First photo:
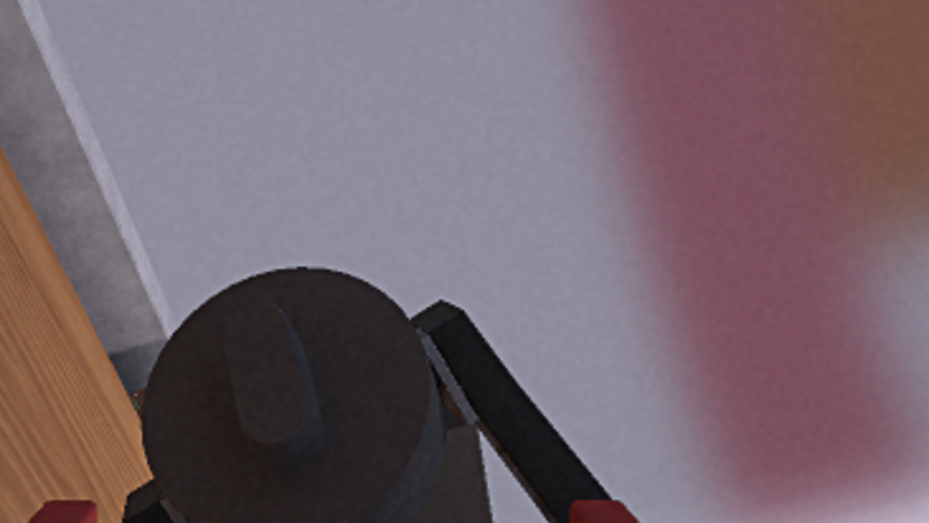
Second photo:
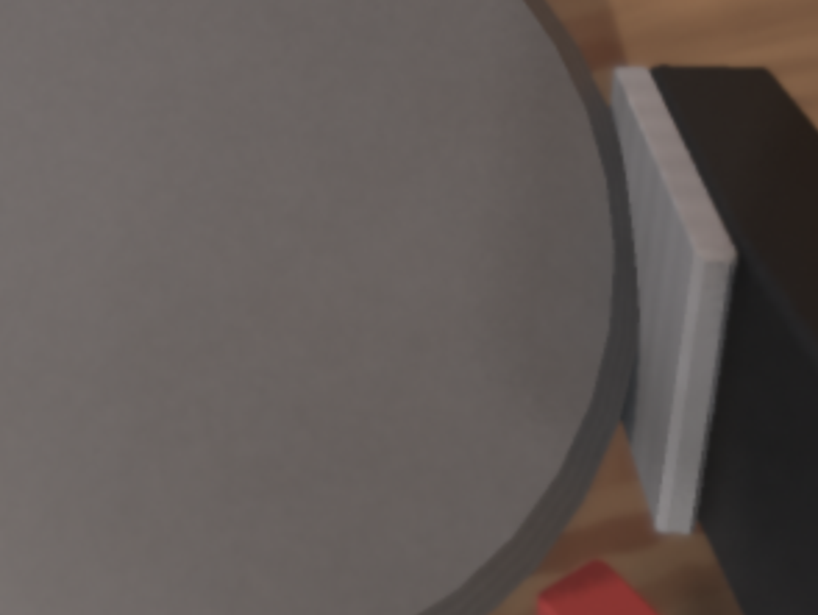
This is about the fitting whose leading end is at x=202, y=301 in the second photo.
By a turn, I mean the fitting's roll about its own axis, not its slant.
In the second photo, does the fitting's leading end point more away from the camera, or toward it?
Away
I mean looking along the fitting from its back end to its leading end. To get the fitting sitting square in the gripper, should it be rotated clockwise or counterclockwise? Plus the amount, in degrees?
Clockwise, 15.3°
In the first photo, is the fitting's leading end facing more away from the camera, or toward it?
Toward
